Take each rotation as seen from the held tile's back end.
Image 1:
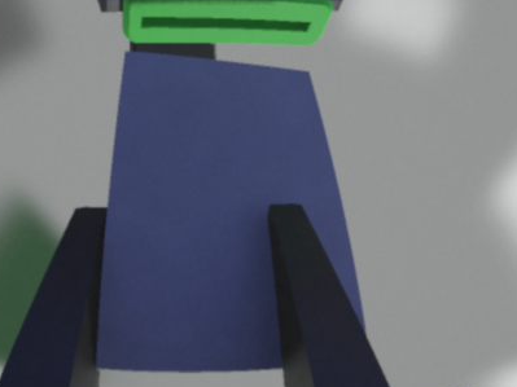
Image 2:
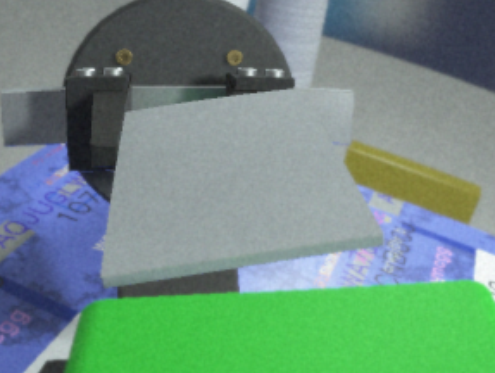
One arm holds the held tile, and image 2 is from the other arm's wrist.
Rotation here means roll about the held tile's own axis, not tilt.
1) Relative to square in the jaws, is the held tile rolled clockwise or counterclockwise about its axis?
Clockwise
